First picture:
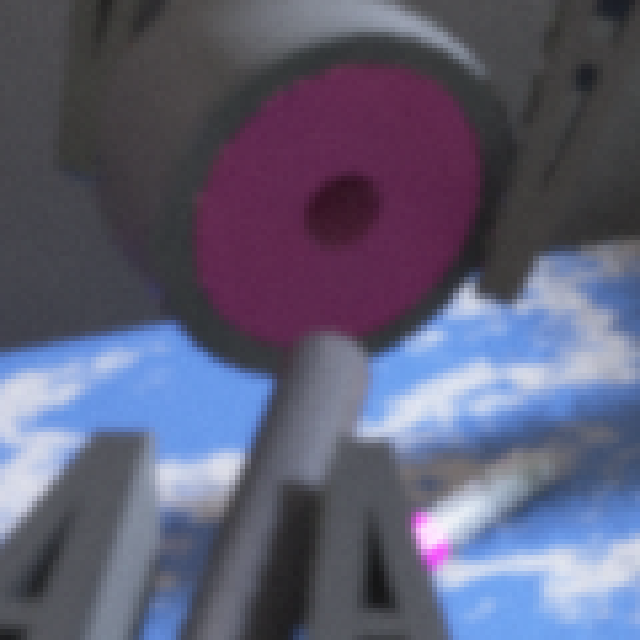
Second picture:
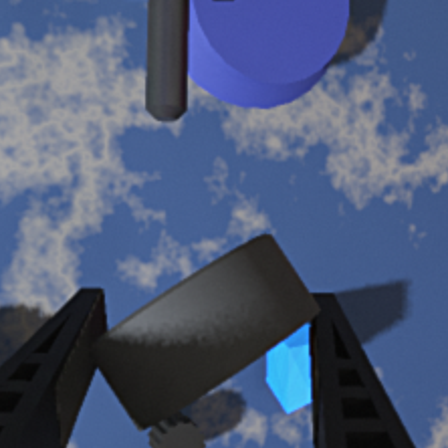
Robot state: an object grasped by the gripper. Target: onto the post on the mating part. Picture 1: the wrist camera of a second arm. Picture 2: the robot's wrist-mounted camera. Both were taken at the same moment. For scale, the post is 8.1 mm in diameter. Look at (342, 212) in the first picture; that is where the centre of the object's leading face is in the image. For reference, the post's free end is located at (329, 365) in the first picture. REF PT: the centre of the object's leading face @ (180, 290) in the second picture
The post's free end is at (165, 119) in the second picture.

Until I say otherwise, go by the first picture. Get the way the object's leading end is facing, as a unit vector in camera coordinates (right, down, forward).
[0.48, 0.52, -0.71]

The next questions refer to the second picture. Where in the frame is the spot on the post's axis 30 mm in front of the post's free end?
(161, 273)

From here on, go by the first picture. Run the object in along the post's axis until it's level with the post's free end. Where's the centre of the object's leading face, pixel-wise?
(289, 353)

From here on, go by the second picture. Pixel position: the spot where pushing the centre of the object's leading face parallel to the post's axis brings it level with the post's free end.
(184, 119)

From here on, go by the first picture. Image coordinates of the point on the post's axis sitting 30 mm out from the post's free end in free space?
(372, 234)

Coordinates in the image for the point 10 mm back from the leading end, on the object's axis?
(302, 169)

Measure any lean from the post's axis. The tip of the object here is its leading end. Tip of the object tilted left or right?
Right

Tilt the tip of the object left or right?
Left

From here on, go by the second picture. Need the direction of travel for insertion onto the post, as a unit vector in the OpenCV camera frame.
[0.02, -1.00, 0.04]

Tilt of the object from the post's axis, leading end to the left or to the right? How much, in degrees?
left, 34 degrees

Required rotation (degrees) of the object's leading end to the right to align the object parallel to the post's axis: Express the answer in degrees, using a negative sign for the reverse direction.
34
